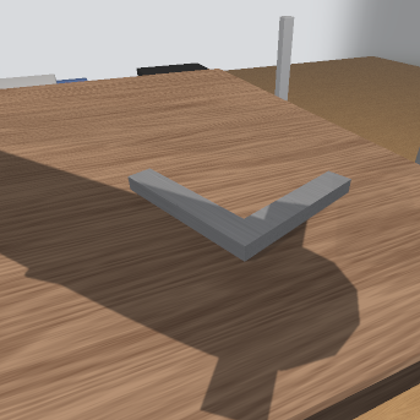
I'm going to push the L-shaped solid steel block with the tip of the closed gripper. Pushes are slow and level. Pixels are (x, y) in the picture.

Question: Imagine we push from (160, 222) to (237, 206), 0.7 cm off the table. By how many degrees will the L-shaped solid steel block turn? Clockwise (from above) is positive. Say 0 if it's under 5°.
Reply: 0
